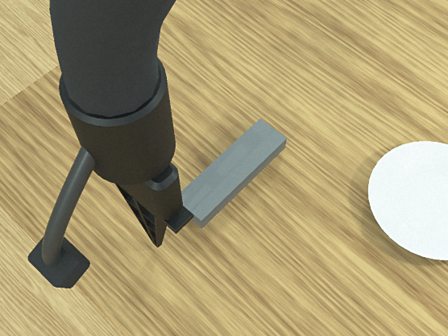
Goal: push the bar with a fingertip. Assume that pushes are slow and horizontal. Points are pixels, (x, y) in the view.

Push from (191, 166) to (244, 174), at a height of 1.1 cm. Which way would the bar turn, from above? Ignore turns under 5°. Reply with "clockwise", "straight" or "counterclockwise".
counterclockwise
